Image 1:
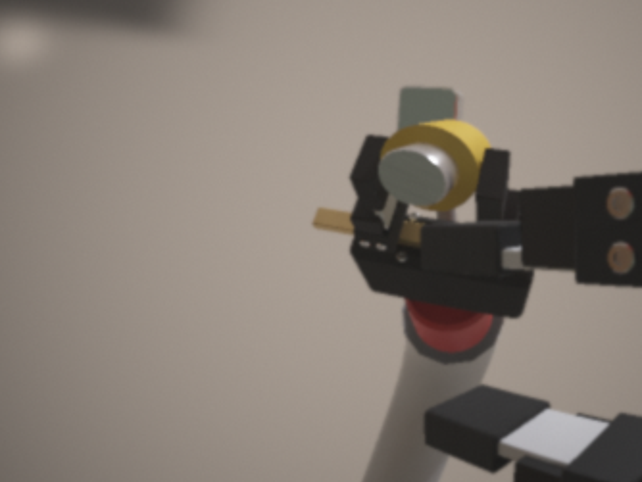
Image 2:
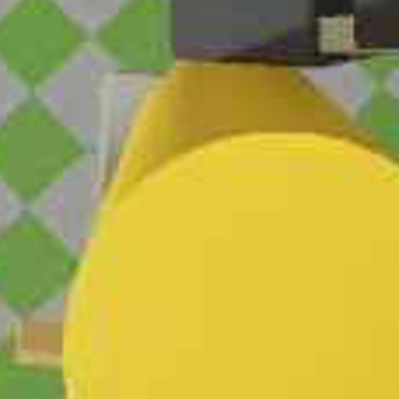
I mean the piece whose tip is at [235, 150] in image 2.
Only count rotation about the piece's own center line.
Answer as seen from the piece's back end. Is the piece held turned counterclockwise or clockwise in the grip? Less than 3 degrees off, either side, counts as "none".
Counterclockwise
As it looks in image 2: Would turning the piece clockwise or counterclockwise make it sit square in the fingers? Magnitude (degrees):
15 degrees clockwise
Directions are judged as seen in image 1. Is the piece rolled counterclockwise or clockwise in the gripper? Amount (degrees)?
15 degrees clockwise
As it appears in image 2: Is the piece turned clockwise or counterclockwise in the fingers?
Counterclockwise
